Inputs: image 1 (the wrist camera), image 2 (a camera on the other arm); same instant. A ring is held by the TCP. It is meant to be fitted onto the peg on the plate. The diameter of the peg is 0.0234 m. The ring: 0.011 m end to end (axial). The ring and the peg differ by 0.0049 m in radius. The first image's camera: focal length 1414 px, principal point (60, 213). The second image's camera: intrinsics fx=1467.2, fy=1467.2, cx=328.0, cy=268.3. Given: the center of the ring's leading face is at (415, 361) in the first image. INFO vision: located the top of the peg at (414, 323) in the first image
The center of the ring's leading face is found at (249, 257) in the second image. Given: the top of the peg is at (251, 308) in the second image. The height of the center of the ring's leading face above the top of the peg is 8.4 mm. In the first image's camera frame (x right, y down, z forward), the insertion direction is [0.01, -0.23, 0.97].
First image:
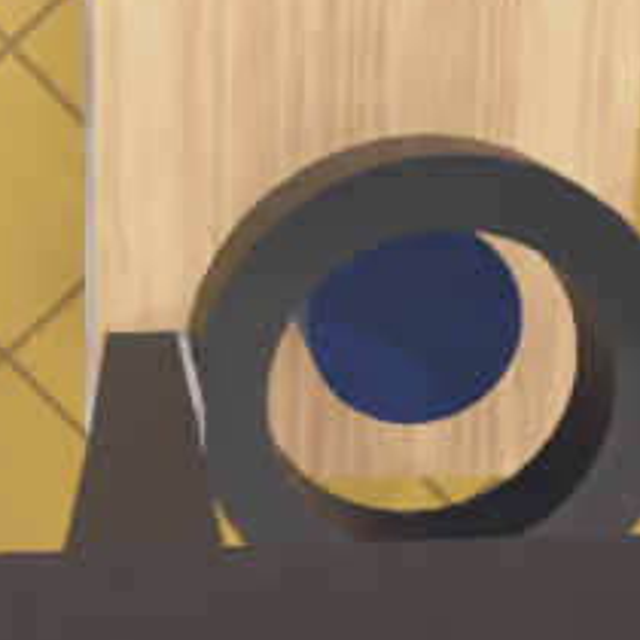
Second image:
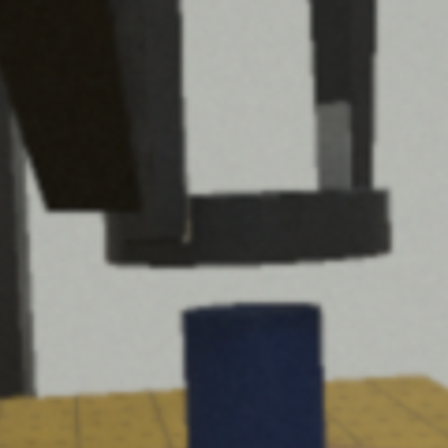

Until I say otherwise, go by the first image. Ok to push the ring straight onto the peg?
Yes. It's lined up and straight, so push it straight on.
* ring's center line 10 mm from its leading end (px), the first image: (439, 395)
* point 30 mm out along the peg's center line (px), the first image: (493, 427)
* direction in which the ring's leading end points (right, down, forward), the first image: [0.01, -0.23, 0.97]
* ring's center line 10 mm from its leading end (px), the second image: (247, 197)
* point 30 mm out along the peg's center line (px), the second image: (244, 127)
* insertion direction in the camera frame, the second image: [0.03, 1.00, 0.07]
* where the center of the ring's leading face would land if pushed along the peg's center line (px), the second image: (251, 307)
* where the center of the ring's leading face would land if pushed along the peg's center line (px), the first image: (397, 336)
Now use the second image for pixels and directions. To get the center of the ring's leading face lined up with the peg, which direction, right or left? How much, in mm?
0.0 mm
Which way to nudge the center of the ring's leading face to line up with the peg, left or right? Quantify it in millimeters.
0.0 mm
